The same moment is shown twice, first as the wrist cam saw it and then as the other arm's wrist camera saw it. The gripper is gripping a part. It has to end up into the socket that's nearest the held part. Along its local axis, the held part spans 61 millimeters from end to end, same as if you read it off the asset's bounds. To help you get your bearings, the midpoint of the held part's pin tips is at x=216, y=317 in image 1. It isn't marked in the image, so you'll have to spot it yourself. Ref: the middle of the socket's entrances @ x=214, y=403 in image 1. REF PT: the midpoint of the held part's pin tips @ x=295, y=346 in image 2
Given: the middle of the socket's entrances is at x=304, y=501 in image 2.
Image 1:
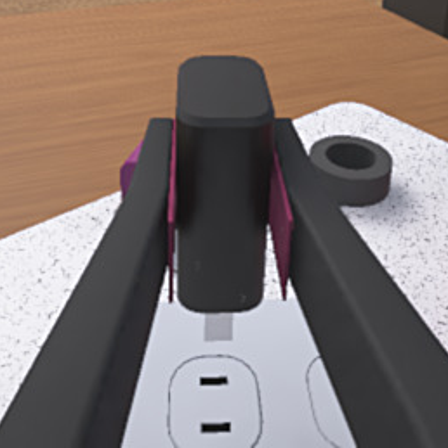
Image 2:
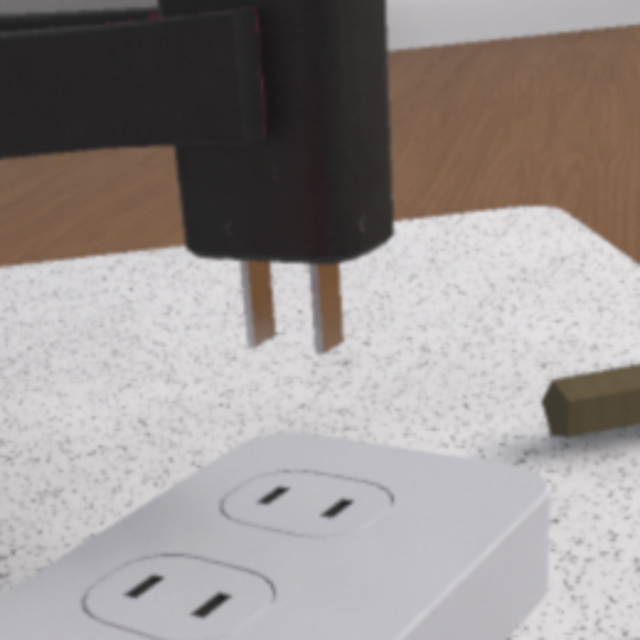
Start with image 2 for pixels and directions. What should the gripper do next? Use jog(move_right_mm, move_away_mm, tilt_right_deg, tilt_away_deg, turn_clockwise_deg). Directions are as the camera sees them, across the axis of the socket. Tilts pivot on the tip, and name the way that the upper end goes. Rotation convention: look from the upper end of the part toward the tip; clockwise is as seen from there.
jog(-0.3, 0.2, 0, 0, 0)
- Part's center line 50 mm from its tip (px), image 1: x=221, y=130
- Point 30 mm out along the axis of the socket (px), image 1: x=217, y=310
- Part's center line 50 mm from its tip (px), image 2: x=269, y=8
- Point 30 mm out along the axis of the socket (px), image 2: x=292, y=331
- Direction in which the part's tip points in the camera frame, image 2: [0.13, 0.90, 0.42]
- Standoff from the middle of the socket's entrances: 28 mm
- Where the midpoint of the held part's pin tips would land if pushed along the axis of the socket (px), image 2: x=306, y=502
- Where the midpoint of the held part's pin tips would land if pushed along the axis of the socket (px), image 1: x=214, y=402
